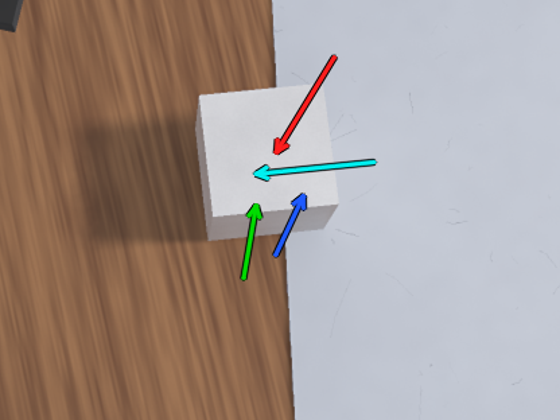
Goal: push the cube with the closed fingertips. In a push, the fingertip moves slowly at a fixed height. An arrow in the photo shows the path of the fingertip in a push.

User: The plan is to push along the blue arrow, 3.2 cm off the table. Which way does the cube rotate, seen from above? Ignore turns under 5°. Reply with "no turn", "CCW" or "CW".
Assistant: CCW
